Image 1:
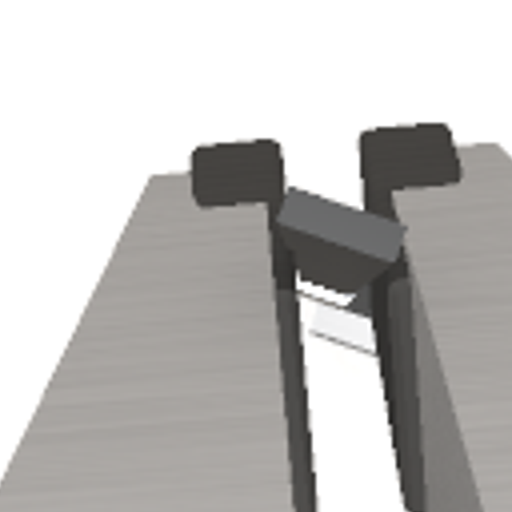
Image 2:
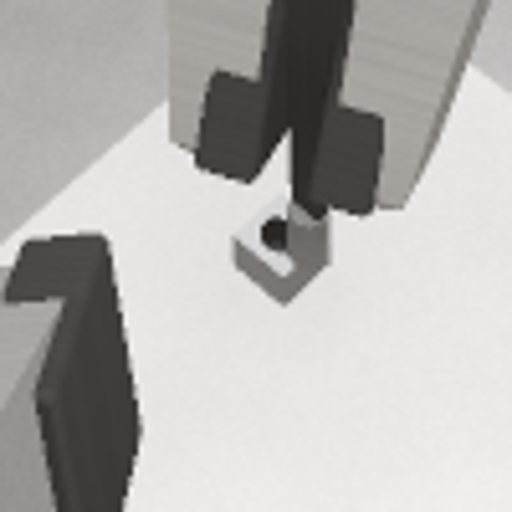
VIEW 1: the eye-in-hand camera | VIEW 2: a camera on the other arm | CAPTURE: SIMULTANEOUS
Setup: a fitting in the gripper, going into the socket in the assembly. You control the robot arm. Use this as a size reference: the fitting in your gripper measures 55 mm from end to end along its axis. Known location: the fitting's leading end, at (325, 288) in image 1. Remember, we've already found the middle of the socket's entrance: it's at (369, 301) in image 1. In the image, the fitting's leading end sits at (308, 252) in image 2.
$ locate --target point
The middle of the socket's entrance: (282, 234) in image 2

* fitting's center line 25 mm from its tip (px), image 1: (331, 265)
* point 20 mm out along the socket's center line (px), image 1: (379, 279)
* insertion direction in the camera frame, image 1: [0.13, 0.10, 0.99]
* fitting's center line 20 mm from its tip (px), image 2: (310, 141)
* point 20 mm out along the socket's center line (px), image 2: (280, 125)
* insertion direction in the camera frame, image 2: [0.02, 0.47, 0.88]
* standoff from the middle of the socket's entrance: 0.2 mm
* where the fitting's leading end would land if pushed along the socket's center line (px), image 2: (308, 253)
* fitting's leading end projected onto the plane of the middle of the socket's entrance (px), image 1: (325, 288)
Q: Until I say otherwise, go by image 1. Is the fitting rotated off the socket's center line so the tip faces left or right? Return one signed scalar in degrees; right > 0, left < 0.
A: -0.1
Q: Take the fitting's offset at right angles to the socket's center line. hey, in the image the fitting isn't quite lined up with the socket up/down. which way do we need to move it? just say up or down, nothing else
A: down
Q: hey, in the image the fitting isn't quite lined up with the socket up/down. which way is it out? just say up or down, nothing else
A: up
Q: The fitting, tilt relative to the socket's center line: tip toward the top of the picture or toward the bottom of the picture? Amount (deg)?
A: 0.9° up
